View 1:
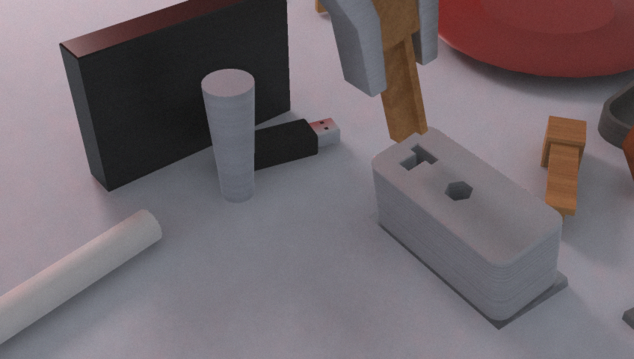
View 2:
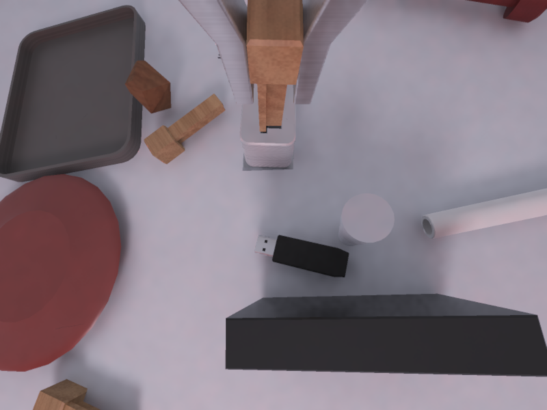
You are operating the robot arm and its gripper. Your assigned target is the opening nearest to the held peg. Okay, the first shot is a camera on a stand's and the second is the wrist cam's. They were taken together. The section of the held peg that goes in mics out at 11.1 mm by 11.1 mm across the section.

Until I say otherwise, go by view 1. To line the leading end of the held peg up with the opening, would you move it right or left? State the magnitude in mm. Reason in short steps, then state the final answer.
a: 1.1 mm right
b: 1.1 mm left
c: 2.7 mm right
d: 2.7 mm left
Leading end at x=406, y=133, opening at x=416, y=158
Gap along the axis ≈ 9.2 mm
Pushed straight in, it lands at x=407, y=152
Its miss has a component of 7.6 px left
Scale that way ≈ 2.78 px/mm
Offset = 7.6 / 2.78 = 2.7 mm
Answer: c
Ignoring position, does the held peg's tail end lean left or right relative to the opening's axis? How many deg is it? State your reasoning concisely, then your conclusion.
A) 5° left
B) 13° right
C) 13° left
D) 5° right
Leading end at x=406, y=133
50 mm back along its center line: x=381, y=10
If it were straight, that would be at x=396, y=13
The difference has a component of 14.8 px left
At about 3.22 px/mm, that's 14.8 / 3.22 = 4.6 mm
Its tail end leans asin(4.6 / 50) = 5° that way, so its leading end points right
Answer: A
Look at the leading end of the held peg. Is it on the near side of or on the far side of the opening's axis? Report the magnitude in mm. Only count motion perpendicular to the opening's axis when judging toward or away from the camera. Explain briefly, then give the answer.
View 1: leading end at x=406, y=133, opening at x=416, y=158
View 2: leading end at x=270, y=121, opening at x=271, y=123
Let g be the gap along the axis, d the offset away from view 1's camera, and s the offset to the right in view 1
s ≈ -2.7 mm
In view 1 it looks 9.2 mm out along the axis: 0.73 g + 0.68 d = 9.2
In view 2 it looks 1.1 mm out along the axis: 0.54 g - 0.64 d + 0.55 s = 1.1
Solving: g = 9.2 mm, d = 3.7 mm
Answer: Far side, 3.7 mm
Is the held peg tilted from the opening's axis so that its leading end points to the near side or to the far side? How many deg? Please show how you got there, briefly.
If it were straight, the held peg would be seen about 49° from end-on
It's seen about 52° from end-on
Its tail end leans 52 - 49 = 3° to the far side, so its leading end points to the near side
Answer: Near side, 3°
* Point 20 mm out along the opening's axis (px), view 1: x=412, y=116
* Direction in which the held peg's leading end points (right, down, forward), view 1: [0.23, 0.74, 0.63]
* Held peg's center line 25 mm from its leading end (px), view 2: x=271, y=92
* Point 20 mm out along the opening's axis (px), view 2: x=270, y=99
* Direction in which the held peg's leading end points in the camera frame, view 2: [-0.03, 0.14, 0.99]
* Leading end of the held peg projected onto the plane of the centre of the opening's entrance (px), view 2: x=270, y=131
